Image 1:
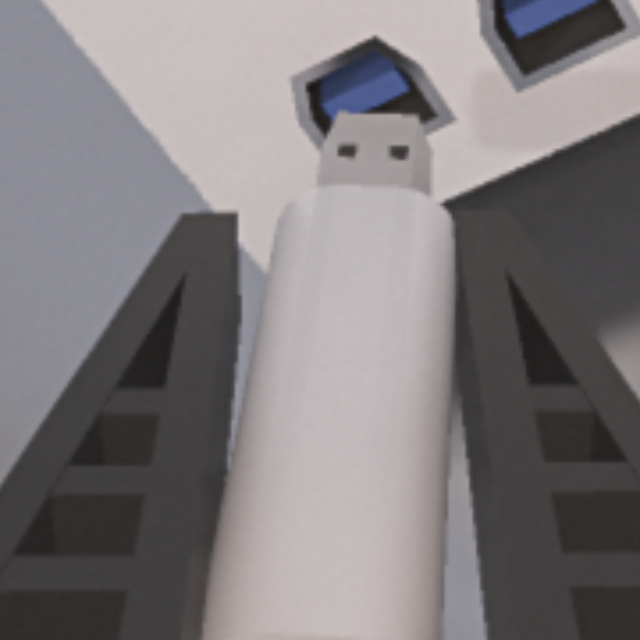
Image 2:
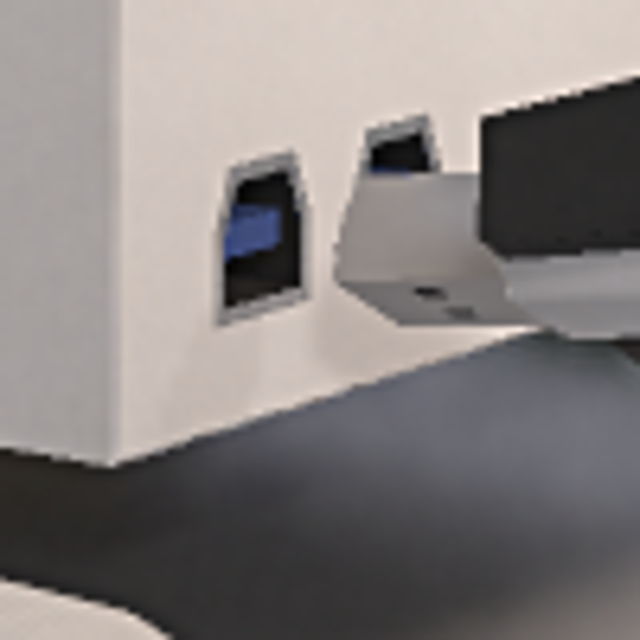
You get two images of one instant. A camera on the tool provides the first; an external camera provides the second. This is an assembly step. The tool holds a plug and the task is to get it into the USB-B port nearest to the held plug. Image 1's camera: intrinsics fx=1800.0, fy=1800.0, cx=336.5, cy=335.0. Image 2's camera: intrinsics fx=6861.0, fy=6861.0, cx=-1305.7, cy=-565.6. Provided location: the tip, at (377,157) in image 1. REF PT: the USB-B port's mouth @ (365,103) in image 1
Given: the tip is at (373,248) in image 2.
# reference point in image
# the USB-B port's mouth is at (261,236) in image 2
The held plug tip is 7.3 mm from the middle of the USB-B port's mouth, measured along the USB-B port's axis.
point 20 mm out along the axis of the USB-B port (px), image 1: (368,279)
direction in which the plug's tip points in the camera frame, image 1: [0.08, -0.58, 0.81]
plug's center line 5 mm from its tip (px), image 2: (444,246)
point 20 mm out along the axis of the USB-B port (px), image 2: (550,280)
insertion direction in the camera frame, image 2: [-0.70, -0.05, 0.71]
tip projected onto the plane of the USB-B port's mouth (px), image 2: (270,233)
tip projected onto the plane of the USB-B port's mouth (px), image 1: (375,97)
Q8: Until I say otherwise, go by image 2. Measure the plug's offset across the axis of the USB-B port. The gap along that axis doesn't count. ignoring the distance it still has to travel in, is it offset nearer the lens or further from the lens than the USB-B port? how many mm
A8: further from the lens, 1 mm
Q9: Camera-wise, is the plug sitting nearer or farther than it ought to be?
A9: farther
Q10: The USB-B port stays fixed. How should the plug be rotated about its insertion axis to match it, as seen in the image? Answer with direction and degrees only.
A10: counterclockwise 30 degrees
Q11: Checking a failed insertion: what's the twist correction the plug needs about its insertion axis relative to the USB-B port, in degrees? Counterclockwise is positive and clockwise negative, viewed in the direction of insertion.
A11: 30°
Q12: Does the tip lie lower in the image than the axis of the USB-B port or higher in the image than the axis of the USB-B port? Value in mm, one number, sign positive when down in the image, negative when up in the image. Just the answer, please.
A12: 0
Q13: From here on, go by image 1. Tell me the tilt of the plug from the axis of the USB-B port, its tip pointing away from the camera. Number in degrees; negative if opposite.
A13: 8
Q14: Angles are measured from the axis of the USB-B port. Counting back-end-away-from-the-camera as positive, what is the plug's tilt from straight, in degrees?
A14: -8 degrees
